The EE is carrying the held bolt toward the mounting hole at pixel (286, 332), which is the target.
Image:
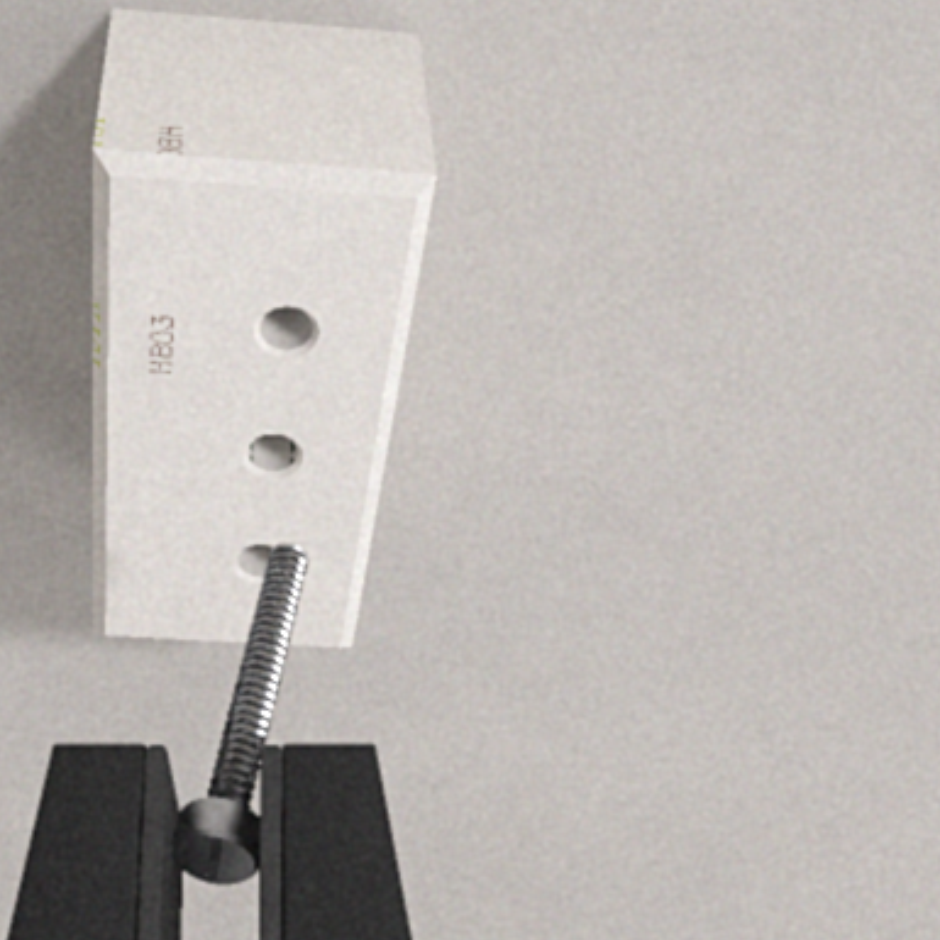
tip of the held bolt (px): (289, 555)
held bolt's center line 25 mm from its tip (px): (222, 827)
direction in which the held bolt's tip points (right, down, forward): [0.16, -0.70, 0.69]
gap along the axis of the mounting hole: 18.0 mm
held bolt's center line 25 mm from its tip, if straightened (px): (292, 839)
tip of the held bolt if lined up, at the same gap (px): (288, 490)
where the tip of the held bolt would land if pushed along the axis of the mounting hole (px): (287, 396)
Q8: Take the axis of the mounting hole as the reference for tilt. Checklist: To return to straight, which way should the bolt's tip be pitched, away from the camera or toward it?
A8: The tip should be pitched 2° toward the camera.
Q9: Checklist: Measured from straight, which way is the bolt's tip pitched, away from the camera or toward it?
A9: The tip is pitched 2° away from the camera.
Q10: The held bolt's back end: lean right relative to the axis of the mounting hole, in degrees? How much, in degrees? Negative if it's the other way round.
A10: -10
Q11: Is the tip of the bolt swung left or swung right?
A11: It's swung right.
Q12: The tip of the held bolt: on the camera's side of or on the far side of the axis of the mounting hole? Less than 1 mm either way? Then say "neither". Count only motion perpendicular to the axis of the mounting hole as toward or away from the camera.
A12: far side
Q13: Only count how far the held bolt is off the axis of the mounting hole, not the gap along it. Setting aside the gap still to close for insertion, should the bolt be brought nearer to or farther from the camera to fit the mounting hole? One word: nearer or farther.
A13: nearer
